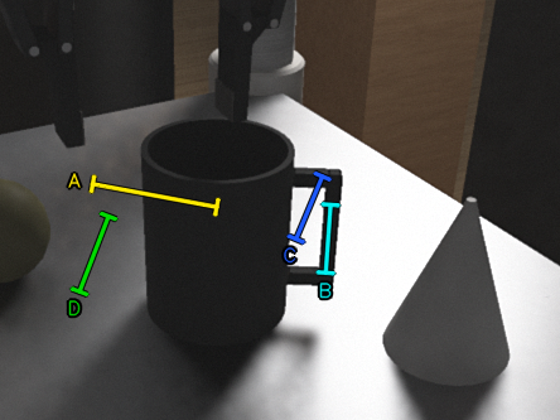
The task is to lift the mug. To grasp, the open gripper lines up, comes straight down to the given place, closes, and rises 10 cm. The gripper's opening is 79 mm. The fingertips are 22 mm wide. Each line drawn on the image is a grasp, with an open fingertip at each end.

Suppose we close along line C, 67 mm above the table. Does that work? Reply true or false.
true
